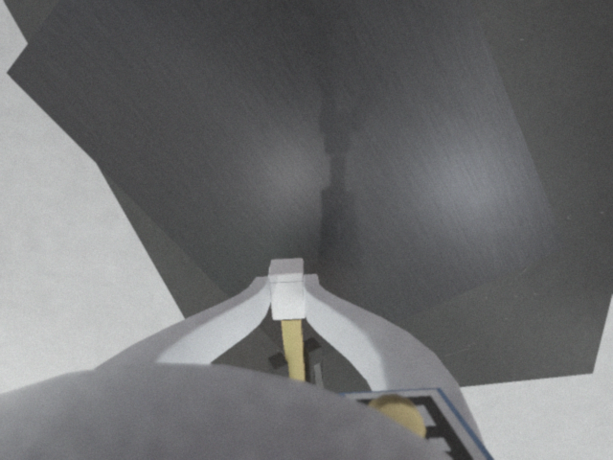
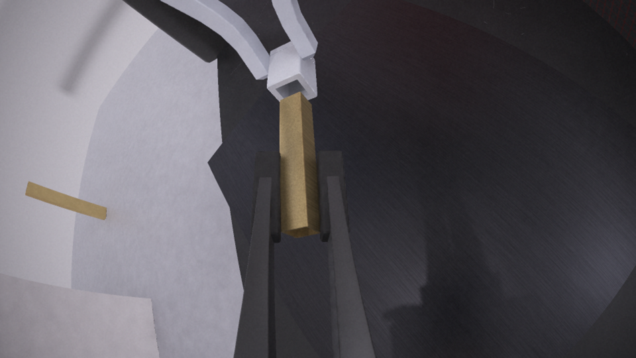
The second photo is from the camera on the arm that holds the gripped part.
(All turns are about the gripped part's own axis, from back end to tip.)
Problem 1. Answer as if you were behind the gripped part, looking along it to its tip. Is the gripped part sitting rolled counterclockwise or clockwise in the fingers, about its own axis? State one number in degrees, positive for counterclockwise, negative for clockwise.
+30

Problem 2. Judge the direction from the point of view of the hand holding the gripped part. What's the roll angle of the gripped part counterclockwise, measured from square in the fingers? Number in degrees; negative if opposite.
+30

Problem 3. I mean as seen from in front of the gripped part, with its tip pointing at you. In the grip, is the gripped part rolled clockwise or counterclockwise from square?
clockwise
